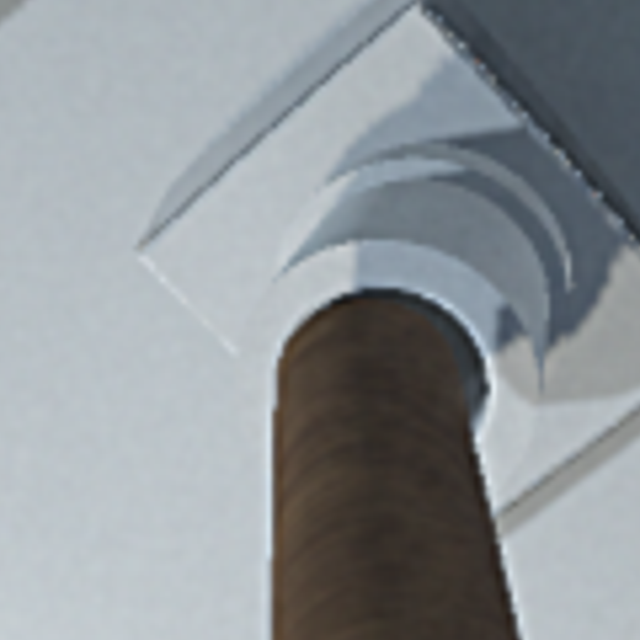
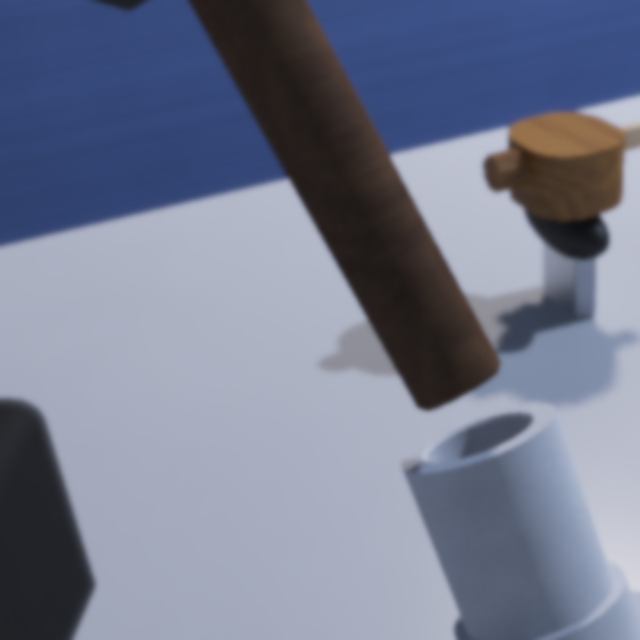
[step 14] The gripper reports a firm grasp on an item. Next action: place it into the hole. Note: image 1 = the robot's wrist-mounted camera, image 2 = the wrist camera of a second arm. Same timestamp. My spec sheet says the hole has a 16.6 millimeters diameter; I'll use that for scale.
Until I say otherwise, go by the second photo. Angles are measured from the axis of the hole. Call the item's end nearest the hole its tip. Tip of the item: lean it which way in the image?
Left
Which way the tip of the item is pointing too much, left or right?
It points too much to the right.
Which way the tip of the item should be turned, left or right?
It should be turned to the left.
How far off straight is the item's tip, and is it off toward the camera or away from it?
6°, toward the camera
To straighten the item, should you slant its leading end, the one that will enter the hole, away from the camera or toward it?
away
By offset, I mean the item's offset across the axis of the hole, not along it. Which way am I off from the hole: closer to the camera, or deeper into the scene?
Closer to the camera.
